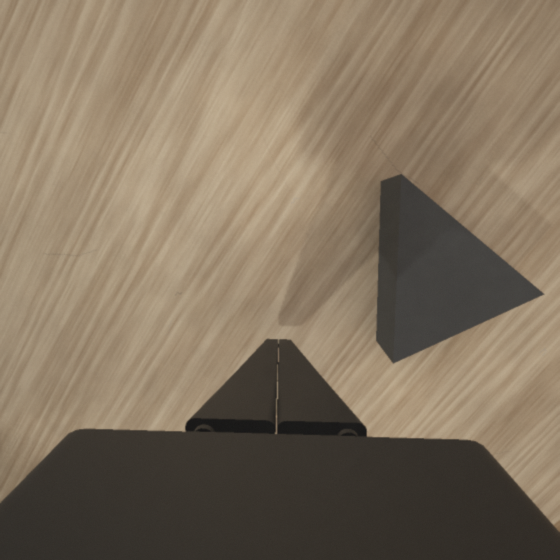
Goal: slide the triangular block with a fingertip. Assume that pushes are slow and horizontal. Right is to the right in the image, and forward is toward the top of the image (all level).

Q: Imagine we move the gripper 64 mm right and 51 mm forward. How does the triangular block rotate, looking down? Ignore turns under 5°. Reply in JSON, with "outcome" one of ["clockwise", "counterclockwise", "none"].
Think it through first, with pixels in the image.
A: The push goes from [278, 343] to [410, 244].
In the image, it goes mostly right.
The center of mass is at [432, 275]. Projected to the push's height, it's at [427, 274].
The push's line passes above the center of mass.
Pushing right, above the center of mass, turns it clockwise.
Answer: {"outcome": "clockwise"}

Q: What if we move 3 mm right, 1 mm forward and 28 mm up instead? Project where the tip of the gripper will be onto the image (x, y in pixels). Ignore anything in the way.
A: [285, 370]
